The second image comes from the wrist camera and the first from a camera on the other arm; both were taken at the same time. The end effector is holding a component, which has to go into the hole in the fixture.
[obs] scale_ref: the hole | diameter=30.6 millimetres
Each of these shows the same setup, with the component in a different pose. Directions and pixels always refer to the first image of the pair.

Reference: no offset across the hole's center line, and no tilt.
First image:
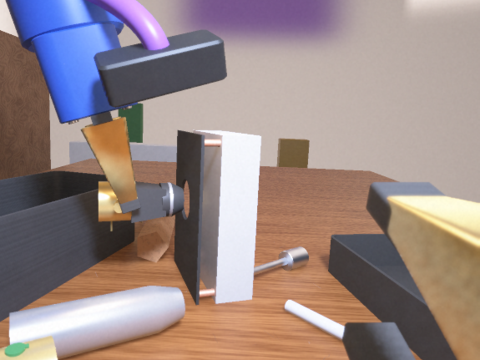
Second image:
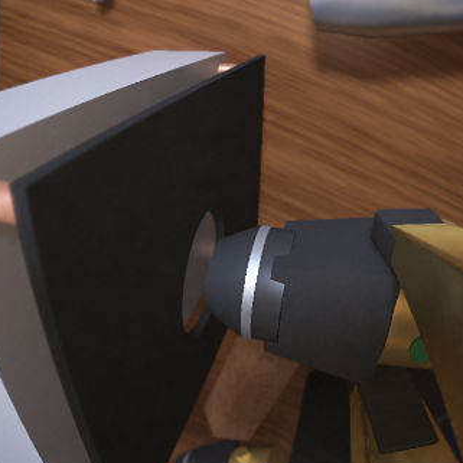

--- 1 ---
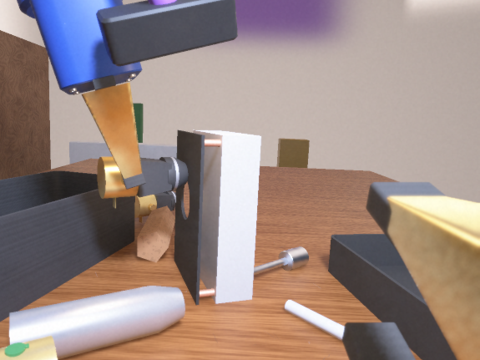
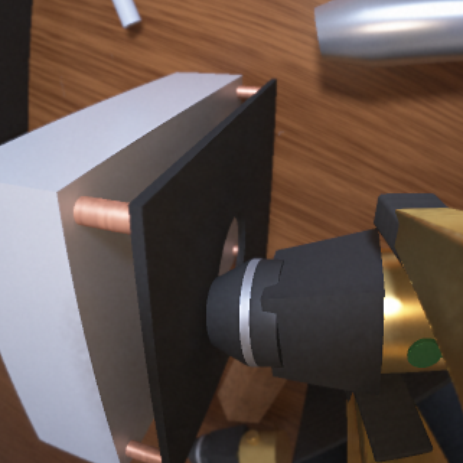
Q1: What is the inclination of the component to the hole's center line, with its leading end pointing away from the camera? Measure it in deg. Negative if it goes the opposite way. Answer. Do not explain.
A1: 11
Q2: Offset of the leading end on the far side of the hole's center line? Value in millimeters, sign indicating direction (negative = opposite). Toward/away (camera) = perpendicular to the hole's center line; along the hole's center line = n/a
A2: -4.0
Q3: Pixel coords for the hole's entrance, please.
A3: x=185, y=199
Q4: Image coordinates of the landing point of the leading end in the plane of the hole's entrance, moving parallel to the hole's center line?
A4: x=185, y=173

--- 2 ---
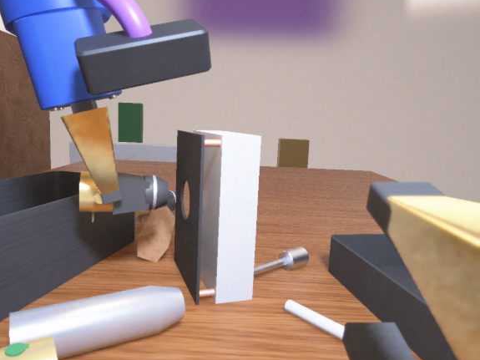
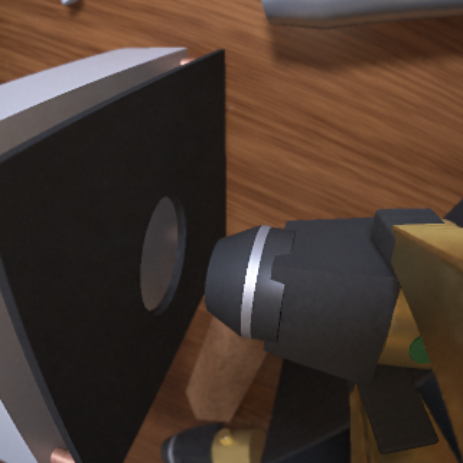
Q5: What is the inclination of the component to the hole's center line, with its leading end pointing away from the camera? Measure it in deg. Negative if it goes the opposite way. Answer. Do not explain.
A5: 0
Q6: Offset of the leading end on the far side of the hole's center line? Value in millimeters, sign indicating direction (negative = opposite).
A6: -1.6
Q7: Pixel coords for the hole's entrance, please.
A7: x=185, y=199
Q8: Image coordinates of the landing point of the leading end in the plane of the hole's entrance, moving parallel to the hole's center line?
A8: x=185, y=192
